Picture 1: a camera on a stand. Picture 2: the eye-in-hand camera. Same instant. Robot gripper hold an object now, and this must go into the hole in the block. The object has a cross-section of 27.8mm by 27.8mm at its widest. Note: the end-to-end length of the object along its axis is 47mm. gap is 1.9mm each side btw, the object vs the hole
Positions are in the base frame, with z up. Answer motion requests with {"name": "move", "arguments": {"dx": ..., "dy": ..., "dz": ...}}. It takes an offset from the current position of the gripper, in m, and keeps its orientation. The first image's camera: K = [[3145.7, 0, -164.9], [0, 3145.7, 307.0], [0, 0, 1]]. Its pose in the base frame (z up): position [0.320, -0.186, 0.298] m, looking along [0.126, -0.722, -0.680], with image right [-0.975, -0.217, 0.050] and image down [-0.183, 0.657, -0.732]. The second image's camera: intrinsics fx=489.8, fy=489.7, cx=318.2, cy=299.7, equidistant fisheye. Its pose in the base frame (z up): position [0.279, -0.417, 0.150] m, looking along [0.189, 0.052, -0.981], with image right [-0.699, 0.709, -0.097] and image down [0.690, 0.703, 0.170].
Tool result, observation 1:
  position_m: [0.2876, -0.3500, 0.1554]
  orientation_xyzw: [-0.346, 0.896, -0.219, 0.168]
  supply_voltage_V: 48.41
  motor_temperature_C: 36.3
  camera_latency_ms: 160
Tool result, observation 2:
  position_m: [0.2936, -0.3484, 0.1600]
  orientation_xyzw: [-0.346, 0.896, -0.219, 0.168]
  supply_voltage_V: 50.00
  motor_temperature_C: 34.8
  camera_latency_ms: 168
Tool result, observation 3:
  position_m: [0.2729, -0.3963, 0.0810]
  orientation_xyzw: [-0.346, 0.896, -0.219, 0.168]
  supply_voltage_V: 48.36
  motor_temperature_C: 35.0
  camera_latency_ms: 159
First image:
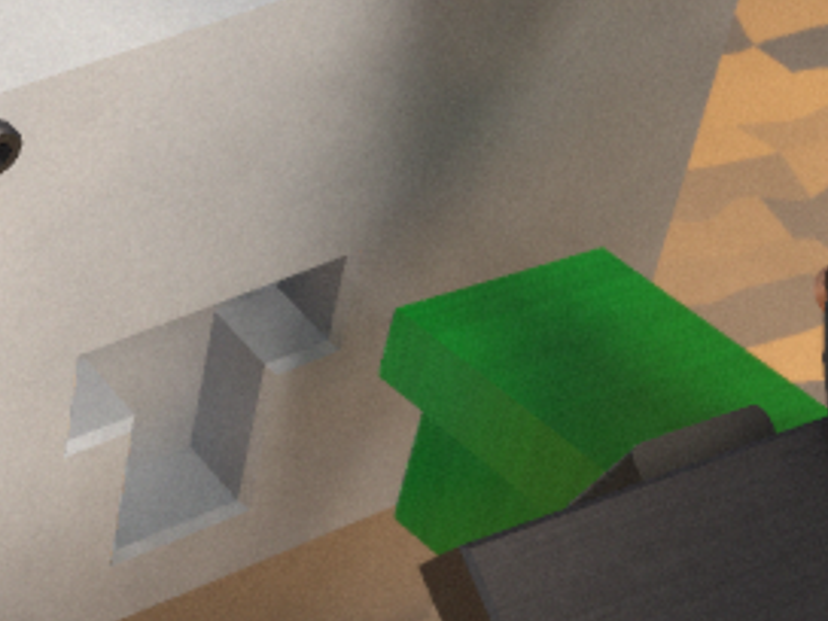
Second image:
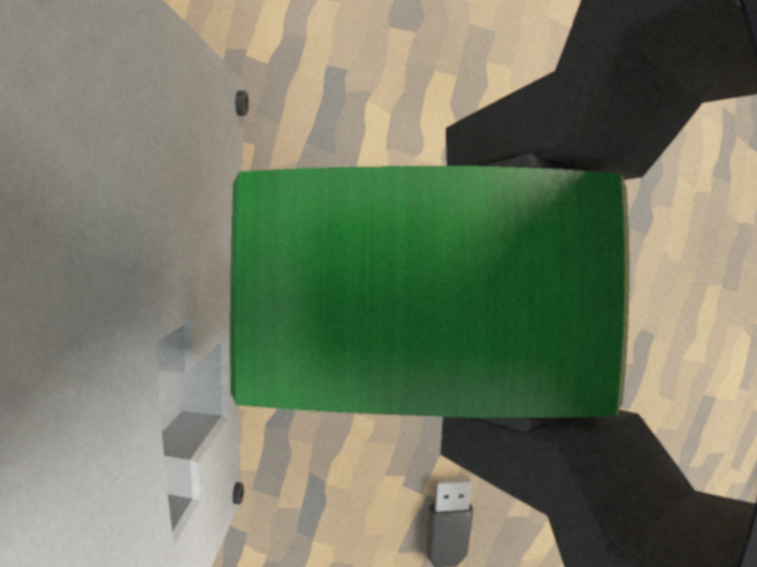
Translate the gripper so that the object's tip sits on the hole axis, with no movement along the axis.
{"name": "move", "arguments": {"dx": 0.0166, "dy": 0.0151, "dz": -0.0057}}

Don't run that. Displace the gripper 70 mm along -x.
{"name": "move", "arguments": {"dx": -0.0700, "dy": 0.0000, "dz": 0.0000}}

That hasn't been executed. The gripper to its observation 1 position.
{"name": "move", "arguments": {"dx": 0.0147, "dy": 0.0463, "dz": 0.0744}}
